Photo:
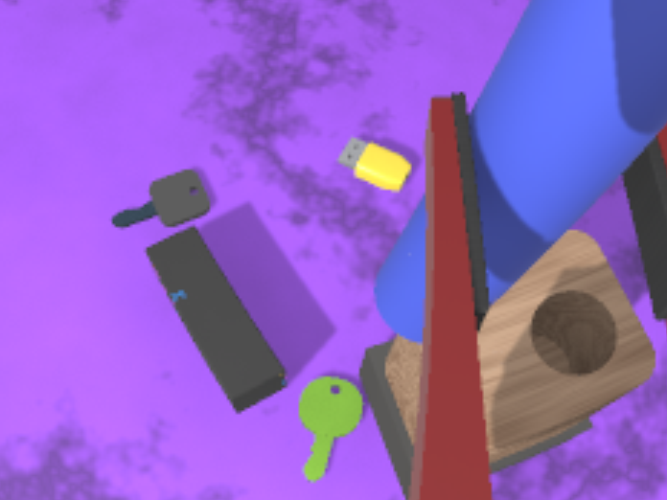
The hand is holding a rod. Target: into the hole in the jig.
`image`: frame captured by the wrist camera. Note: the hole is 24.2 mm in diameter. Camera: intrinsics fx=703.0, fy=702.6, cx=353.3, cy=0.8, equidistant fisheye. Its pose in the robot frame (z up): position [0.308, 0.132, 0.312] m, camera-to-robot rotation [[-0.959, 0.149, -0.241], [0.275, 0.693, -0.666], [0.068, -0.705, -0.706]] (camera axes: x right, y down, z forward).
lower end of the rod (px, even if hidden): (424, 296)
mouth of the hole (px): (574, 332)
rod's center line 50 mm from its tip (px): (509, 189)
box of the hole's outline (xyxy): [530, 290, 616, 375]
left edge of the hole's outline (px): (530, 335)
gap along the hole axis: 0.0255 m
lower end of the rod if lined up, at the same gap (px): (610, 296)
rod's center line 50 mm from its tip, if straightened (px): (472, 183)
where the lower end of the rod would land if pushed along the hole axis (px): (409, 331)
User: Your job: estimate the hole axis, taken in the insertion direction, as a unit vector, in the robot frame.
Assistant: [0.00, 0.00, -1.00]
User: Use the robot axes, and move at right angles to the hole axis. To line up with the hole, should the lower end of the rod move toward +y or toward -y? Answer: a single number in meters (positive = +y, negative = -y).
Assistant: 0.0138
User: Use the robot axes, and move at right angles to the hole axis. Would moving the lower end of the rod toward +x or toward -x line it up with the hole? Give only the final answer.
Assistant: -x
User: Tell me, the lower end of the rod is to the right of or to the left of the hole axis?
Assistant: left
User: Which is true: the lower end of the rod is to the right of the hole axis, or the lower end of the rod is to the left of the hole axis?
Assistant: left
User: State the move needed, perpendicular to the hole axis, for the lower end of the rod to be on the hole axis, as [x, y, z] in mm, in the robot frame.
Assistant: [-41.2, 13.8, 0.0]
